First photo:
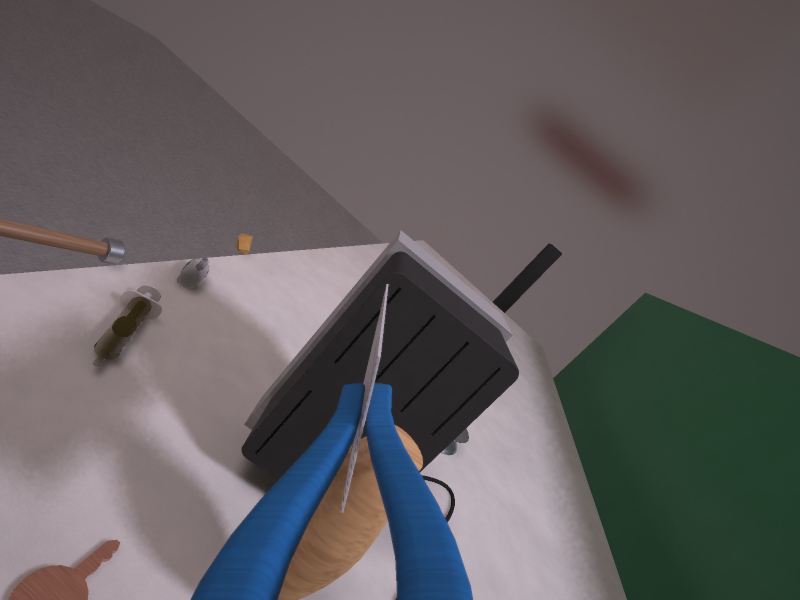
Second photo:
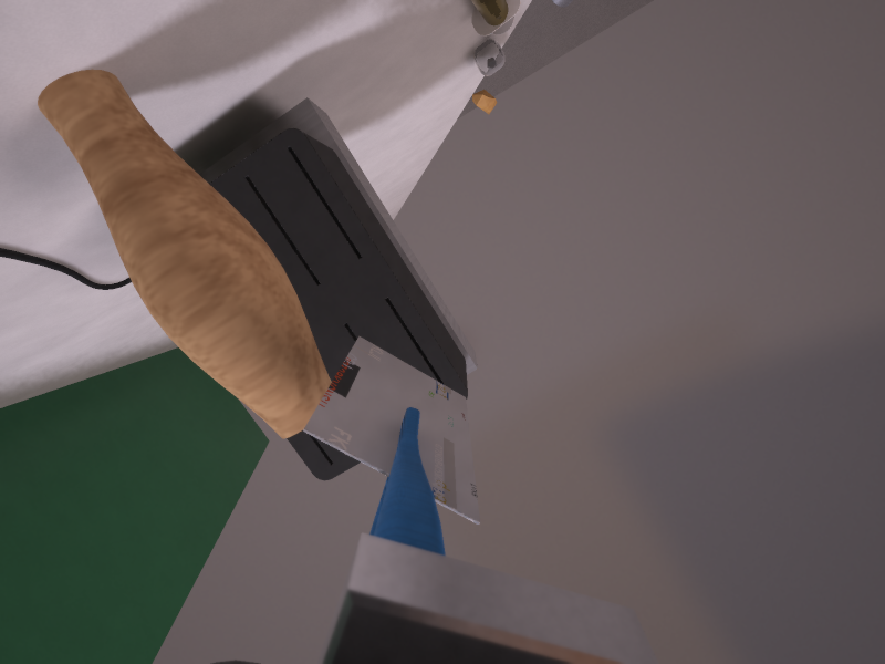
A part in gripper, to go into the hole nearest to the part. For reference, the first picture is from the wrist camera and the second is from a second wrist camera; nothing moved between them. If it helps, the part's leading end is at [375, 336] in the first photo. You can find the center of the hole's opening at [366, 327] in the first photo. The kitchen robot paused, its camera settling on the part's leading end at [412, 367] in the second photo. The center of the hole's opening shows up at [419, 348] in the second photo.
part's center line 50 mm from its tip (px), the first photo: [367, 383]
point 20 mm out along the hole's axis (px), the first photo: [361, 342]
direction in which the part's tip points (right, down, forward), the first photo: [0.00, -0.27, 0.96]
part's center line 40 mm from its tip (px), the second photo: [406, 406]
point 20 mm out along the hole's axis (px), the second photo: [415, 360]
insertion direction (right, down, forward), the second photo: [0.03, -0.22, 0.97]
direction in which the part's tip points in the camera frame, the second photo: [0.00, -0.27, 0.96]
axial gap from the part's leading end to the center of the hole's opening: 12.7 mm
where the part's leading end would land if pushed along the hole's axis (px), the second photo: [415, 359]
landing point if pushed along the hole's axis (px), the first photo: [377, 327]

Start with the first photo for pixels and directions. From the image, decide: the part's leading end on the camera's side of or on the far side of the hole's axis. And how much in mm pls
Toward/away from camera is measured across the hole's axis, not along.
camera's side, 1.5 mm

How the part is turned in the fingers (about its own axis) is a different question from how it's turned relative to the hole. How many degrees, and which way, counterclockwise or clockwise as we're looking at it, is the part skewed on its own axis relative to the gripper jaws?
13 degrees clockwise

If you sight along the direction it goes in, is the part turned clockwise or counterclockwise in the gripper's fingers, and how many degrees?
Clockwise, 13 degrees

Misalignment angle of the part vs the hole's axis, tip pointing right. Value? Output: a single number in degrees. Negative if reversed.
-1

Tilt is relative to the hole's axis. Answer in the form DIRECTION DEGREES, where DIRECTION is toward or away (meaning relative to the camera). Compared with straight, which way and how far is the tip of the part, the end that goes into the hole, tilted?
away 3

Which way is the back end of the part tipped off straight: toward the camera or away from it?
The back end is tipped toward the camera.

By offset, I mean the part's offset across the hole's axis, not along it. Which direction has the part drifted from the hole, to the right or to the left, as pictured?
It has drifted to the right.

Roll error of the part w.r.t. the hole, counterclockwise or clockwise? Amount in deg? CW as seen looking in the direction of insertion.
counterclockwise, 26°

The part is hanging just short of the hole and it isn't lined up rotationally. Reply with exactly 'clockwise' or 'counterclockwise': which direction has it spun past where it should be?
counterclockwise
